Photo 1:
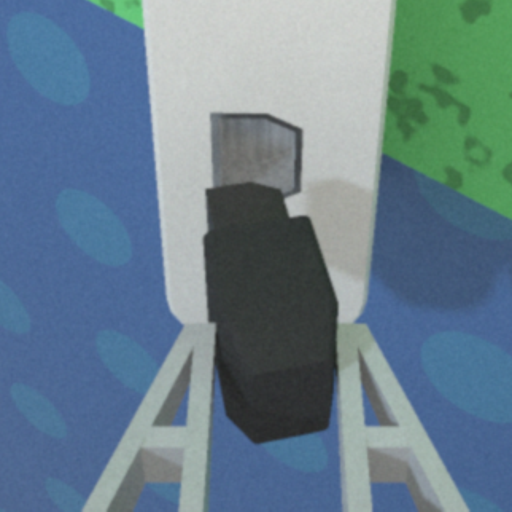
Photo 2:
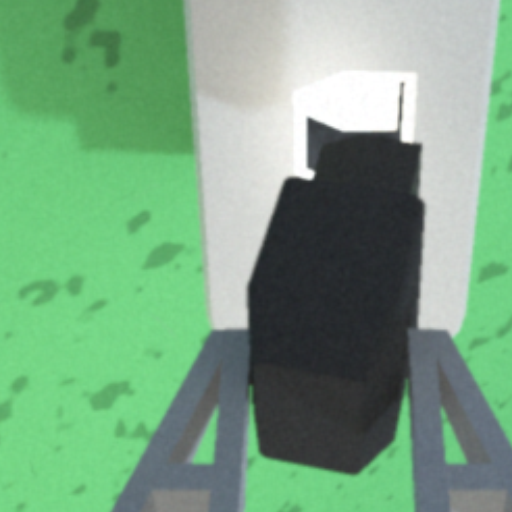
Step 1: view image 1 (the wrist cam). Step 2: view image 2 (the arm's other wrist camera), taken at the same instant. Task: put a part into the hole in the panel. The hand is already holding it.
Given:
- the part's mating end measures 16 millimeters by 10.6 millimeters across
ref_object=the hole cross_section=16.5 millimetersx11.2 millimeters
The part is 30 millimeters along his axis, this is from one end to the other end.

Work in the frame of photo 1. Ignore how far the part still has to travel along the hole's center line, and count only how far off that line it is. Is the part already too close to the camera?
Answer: No
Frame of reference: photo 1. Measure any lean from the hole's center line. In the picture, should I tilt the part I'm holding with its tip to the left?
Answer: No
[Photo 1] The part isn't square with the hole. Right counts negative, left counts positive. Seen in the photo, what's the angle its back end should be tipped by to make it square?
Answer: 12°
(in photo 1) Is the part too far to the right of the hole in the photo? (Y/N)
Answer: N
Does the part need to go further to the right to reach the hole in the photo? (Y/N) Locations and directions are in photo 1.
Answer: Y
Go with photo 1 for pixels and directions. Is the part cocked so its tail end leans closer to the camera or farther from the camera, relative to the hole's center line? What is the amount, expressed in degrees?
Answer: 0°
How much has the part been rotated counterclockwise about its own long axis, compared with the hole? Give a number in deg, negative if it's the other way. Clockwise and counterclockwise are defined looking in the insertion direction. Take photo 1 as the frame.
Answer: +1
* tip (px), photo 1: (244, 221)
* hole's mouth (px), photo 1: (256, 160)
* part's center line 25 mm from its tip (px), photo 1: (282, 371)
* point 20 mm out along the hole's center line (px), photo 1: (254, 265)
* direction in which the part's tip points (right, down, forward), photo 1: [-0.21, -0.58, 0.79]
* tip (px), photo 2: (370, 187)
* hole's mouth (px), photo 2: (353, 133)
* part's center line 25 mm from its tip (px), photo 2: (319, 379)
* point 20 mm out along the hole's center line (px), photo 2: (356, 269)
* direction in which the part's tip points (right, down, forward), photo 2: [0.21, -0.56, 0.80]
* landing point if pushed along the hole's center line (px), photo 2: (368, 121)
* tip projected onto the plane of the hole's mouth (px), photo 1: (245, 170)
